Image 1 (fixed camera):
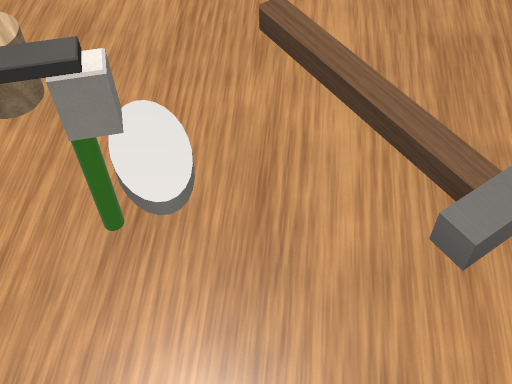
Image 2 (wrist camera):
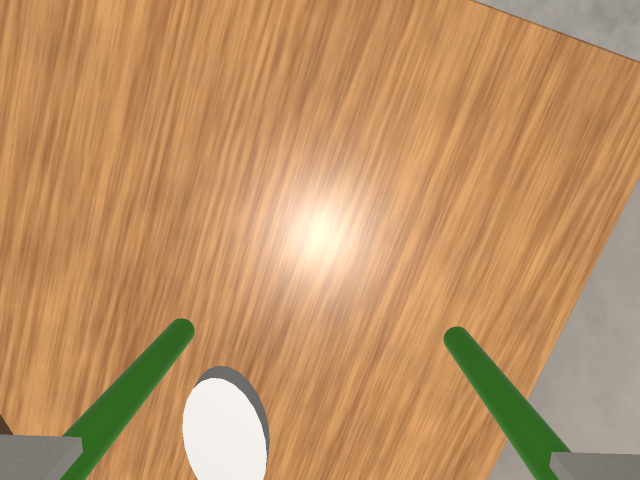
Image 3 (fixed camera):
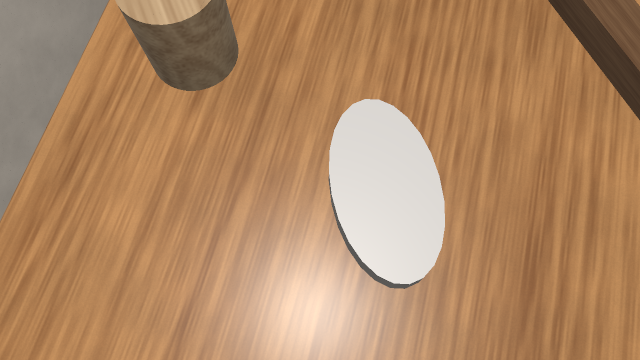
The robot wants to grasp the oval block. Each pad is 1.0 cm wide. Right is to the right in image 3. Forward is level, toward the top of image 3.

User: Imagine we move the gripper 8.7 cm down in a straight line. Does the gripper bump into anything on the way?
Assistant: No.
